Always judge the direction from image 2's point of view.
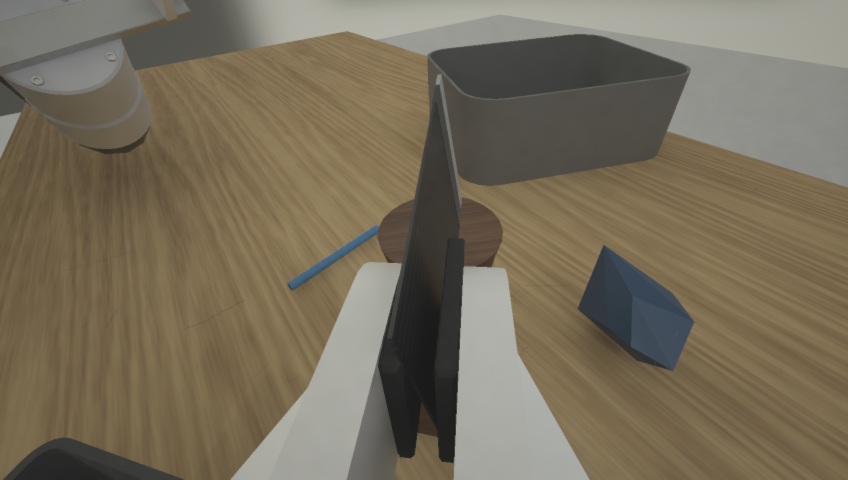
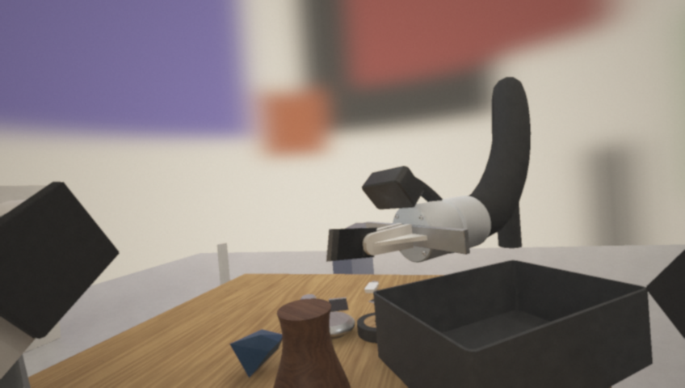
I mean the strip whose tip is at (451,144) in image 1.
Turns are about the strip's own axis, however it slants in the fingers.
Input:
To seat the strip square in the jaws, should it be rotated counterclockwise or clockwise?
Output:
Counterclockwise
